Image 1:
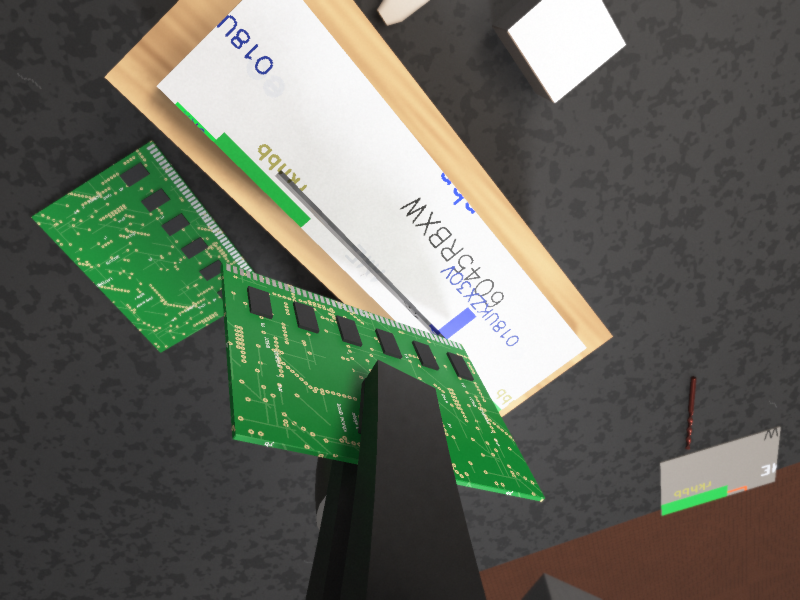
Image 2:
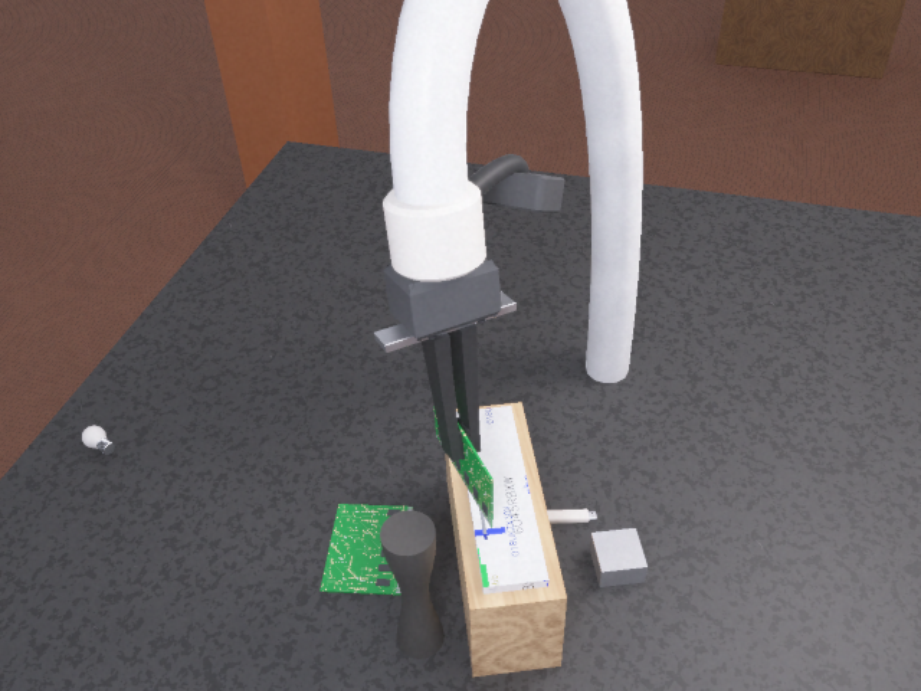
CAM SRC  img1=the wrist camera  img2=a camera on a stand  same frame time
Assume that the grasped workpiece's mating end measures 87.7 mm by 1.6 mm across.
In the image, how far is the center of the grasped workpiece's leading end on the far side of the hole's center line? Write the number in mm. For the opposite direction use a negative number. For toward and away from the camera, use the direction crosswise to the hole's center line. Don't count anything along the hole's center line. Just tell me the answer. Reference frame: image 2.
-0.9

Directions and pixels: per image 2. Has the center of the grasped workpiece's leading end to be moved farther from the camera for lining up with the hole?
Yes

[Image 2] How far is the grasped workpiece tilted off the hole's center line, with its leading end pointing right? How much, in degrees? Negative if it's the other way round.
-0.4

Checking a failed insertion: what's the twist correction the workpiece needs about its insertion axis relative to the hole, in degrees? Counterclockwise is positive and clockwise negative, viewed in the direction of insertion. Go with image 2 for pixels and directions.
-20.4°

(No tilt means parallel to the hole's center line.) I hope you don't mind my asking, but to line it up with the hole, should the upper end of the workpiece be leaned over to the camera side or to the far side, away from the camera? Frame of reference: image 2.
Far side
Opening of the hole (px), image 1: (372, 269)
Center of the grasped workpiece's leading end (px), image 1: (353, 308)
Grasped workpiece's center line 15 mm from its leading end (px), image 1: (363, 338)
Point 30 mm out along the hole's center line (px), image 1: (386, 313)
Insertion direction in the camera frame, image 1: [-0.16, -0.48, 0.87]
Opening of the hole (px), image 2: (478, 491)
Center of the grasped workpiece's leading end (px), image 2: (463, 480)
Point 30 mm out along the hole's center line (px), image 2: (477, 464)
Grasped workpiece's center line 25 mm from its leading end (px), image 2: (462, 462)
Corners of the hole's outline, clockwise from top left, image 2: (469, 447), (472, 447), (487, 538), (484, 538)
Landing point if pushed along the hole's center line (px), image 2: (464, 492)
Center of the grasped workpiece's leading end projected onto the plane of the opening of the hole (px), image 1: (349, 288)
